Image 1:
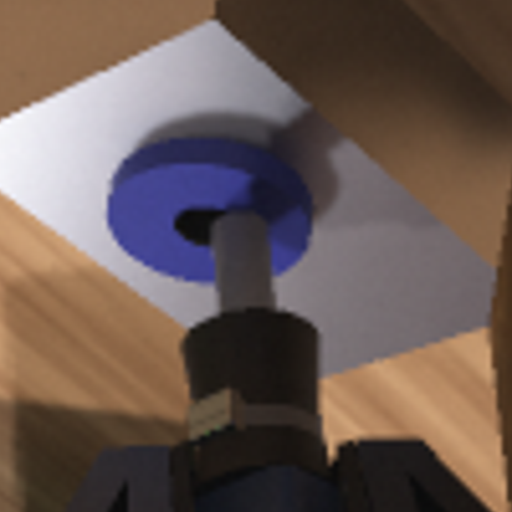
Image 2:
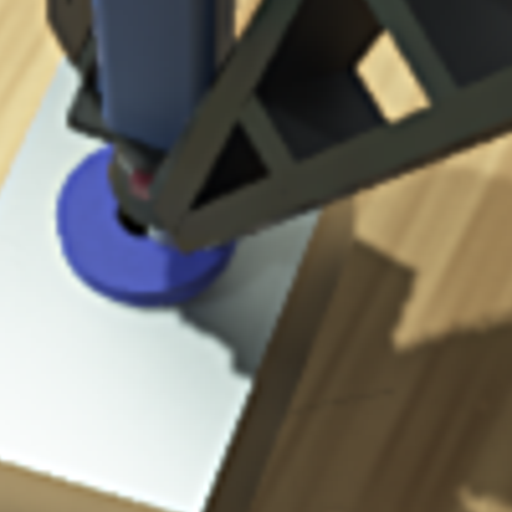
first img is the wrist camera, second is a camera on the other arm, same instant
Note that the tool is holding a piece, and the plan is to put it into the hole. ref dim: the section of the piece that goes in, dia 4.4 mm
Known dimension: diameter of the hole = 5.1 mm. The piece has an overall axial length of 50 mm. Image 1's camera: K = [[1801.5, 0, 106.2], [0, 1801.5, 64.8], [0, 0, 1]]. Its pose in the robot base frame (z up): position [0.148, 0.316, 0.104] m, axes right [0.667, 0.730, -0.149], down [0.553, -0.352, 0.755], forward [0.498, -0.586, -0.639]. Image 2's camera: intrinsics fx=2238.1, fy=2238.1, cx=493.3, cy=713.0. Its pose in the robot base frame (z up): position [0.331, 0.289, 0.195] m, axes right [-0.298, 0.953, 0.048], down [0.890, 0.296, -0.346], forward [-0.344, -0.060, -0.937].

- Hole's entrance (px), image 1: x=207, y=227
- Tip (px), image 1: x=239, y=226
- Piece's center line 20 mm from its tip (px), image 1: x=260, y=459
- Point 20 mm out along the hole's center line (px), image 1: x=176, y=453
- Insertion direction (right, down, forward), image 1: [0.15, -0.75, 0.64]
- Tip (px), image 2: x=171, y=224
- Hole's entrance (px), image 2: x=146, y=212
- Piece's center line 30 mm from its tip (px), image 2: x=167, y=65
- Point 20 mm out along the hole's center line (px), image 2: x=122, y=76
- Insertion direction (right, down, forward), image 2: [-0.05, 0.35, 0.94]
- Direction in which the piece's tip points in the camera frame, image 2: [-0.13, 0.19, 0.97]
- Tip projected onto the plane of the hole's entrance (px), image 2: x=172, y=228
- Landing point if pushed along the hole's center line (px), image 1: x=240, y=221
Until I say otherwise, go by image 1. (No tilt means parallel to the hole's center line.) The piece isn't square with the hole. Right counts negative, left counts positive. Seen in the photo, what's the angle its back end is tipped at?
-10°
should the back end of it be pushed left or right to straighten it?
left
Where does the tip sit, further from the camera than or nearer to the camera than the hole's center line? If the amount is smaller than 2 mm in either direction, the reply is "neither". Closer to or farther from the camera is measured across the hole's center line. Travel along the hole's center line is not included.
neither
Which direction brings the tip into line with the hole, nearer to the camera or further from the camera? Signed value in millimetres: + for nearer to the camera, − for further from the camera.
-1
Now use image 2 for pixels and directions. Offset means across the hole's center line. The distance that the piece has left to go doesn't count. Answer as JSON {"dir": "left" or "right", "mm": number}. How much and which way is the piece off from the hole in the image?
{"dir": "right", "mm": 2}
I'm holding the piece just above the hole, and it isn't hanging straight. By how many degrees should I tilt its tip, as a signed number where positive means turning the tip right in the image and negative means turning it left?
3°
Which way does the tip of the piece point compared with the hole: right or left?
Left
